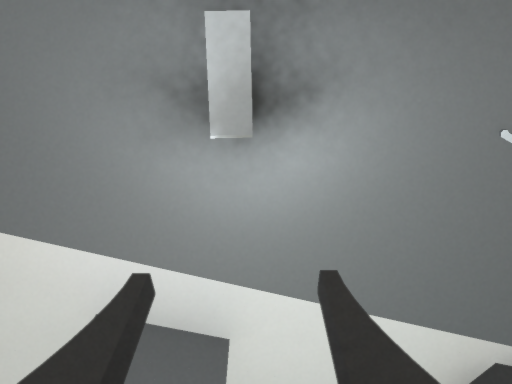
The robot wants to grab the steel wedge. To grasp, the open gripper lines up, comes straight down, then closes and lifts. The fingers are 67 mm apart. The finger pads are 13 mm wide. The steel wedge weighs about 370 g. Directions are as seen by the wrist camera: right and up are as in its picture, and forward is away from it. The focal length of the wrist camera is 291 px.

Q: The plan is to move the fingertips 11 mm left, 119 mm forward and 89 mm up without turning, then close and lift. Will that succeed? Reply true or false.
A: true

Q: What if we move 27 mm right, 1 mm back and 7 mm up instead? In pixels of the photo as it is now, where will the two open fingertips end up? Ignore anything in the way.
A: (220, 266) and (387, 264)

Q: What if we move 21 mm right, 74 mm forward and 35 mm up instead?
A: (223, 195) and (325, 193)
